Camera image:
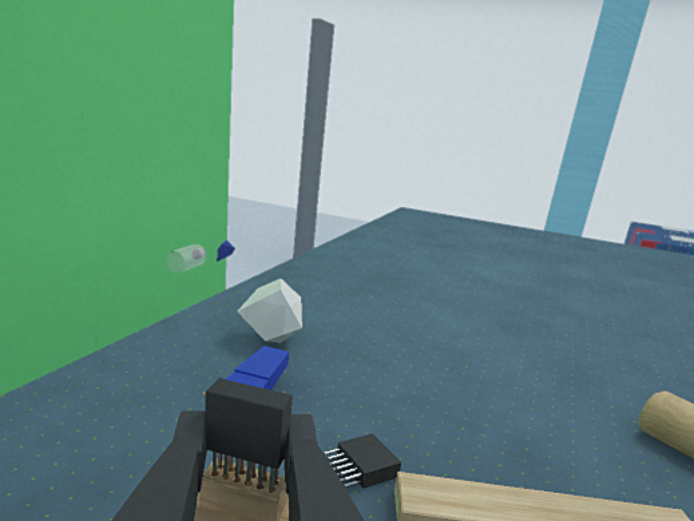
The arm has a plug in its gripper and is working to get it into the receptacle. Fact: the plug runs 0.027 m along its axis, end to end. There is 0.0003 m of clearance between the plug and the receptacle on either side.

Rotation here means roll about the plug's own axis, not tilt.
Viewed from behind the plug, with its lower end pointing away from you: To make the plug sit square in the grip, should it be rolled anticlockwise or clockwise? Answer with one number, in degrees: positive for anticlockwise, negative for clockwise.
21
